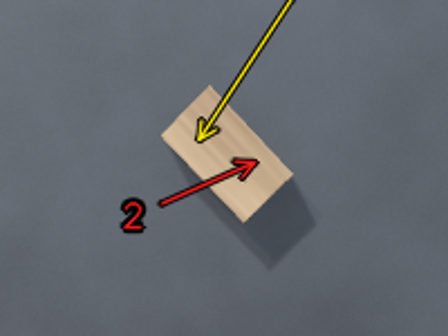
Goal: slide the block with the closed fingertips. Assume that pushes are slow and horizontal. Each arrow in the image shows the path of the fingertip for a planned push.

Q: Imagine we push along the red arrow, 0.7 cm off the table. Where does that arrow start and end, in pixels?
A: From [161, 203] to [254, 162]

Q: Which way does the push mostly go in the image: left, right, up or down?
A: right

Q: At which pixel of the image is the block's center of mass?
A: [227, 156]

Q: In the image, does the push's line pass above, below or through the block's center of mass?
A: Below it

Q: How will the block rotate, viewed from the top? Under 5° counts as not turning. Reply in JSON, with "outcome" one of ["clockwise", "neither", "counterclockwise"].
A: {"outcome": "counterclockwise"}
